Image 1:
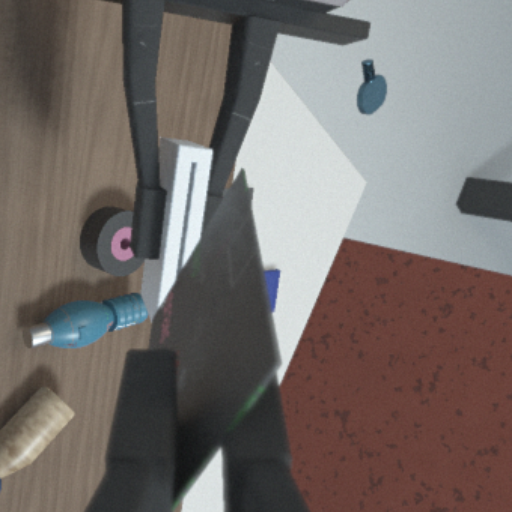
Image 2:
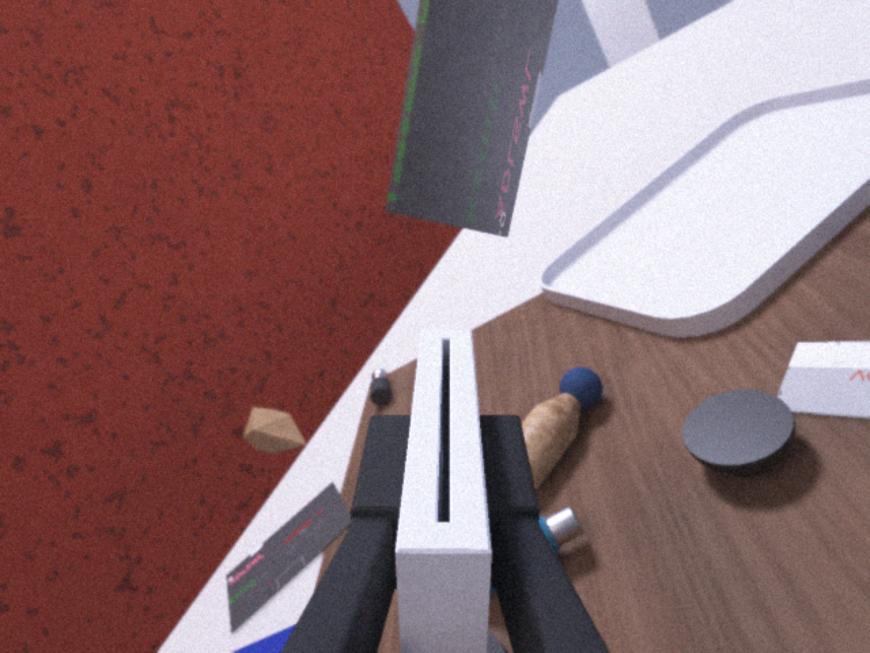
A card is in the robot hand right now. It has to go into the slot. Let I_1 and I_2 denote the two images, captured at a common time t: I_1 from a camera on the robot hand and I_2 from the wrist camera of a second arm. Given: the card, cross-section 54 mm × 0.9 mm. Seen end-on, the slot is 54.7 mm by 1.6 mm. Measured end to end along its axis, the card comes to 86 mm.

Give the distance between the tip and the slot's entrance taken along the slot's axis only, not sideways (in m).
0.0319
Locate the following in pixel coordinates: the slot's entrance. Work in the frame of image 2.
(445, 404)
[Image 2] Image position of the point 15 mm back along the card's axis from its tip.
(490, 115)
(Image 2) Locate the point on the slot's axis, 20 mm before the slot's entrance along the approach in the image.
(445, 295)
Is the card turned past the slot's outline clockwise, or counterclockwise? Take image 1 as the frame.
clockwise
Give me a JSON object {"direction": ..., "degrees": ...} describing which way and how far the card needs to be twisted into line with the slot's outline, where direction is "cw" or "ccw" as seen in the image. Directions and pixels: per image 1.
{"direction": "ccw", "degrees": 19}
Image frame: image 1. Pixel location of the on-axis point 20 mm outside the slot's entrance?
(195, 257)
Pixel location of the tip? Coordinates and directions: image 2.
(467, 229)
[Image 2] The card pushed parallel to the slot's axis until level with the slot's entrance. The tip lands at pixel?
(464, 423)
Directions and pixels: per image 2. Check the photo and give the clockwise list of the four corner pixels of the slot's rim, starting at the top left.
(442, 339), (449, 339), (450, 516), (437, 516)
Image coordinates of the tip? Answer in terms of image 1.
(195, 248)
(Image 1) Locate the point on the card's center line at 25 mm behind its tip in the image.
(194, 291)
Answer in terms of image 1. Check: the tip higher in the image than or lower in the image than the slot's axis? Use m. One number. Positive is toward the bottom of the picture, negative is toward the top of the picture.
-0.0062
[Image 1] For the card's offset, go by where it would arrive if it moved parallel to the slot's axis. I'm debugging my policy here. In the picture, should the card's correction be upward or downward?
Downward
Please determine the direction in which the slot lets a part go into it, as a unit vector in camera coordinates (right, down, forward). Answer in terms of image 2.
[0.00, 0.91, 0.42]
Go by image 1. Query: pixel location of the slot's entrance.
(182, 242)
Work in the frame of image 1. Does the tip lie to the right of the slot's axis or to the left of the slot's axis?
Left
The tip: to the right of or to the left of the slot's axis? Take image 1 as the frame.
Left
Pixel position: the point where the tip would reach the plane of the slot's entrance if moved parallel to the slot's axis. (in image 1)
(176, 225)
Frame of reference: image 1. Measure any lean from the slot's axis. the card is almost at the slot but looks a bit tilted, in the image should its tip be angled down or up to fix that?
its tip should be angled down.
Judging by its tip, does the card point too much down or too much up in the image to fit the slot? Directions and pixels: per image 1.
up
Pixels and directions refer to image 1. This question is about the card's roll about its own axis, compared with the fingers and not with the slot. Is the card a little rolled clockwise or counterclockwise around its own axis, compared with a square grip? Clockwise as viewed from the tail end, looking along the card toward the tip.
Clockwise
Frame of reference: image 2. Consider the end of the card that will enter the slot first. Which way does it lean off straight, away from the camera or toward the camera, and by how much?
Toward the camera, 13°
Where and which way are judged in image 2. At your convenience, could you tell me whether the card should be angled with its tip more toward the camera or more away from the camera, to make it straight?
Away
